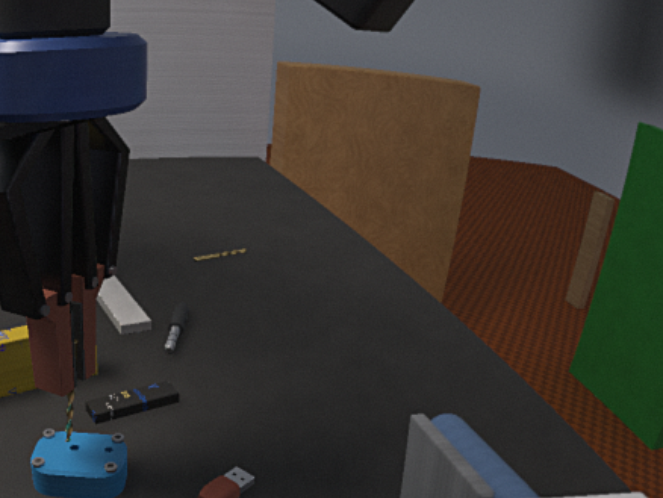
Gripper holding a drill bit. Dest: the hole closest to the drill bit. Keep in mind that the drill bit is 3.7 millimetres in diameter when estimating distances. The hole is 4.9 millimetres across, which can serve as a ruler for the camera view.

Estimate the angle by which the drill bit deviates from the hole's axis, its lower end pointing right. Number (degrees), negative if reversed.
-6

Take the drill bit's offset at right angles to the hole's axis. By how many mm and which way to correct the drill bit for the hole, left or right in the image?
3.0 mm right

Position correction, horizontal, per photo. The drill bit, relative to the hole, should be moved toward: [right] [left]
Right

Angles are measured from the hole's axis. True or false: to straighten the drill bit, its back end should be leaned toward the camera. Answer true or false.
true

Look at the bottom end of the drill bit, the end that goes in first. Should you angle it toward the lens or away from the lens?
away

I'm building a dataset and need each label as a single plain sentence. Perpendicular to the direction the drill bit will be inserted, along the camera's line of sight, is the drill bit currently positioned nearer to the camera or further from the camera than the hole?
It is positioned nearer to the camera.

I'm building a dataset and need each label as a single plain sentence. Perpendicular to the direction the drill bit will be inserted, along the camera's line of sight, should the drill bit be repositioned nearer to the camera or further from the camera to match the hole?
It should be repositioned further from the camera.
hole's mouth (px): (74, 447)
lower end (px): (68, 440)
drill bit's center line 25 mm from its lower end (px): (70, 395)
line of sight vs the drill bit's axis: 58°
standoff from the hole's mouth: 7.0 mm
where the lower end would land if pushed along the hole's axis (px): (69, 452)
